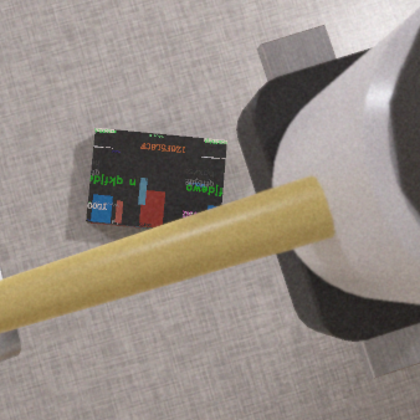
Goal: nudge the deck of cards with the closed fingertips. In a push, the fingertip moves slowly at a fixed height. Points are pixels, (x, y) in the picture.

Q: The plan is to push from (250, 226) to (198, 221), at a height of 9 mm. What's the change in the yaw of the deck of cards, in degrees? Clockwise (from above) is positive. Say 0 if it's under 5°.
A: 12
